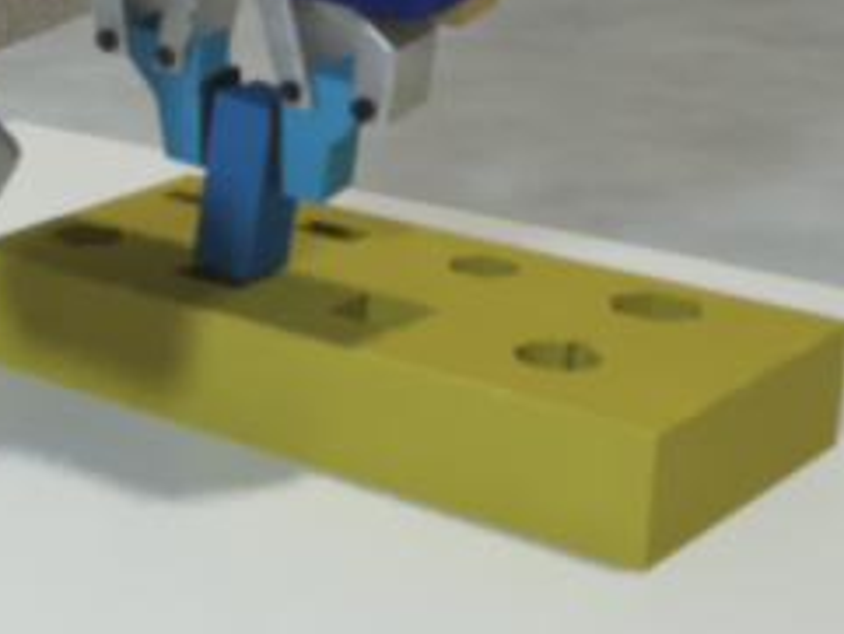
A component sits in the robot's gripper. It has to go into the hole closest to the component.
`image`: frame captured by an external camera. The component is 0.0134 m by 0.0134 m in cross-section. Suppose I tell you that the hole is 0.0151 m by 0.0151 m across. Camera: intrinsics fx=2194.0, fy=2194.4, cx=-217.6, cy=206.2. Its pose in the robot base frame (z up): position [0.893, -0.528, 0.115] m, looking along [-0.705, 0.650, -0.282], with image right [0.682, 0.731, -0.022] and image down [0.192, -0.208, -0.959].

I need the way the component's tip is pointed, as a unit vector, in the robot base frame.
[-0.12, 0.00, -0.99]
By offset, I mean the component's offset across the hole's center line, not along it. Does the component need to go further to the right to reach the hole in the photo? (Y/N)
N
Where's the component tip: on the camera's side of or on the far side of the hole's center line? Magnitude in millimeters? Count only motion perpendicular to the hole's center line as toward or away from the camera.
Hard to tell from this view: somewhere between 5 mm to the camera's side and 5 mm to the far side. A closer look or another angle would help.
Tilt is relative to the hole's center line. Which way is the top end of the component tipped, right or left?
It's tipped right.
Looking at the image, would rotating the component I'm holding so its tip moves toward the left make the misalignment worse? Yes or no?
Yes
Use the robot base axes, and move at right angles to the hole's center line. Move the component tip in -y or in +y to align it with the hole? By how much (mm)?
-y, 4 mm
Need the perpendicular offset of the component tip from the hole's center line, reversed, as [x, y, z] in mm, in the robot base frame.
[-0.4, -3.7, 0.0]
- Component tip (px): [239, 262]
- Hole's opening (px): [226, 270]
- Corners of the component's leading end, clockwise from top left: [192, 258], [233, 244], [287, 265], [246, 281]
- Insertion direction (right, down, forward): [0.02, 0.96, 0.28]
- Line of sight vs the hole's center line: 72°
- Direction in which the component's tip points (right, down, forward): [-0.06, 0.93, 0.37]
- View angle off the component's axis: 68°
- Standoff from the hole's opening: 1 mm
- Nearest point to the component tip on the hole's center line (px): [227, 266]
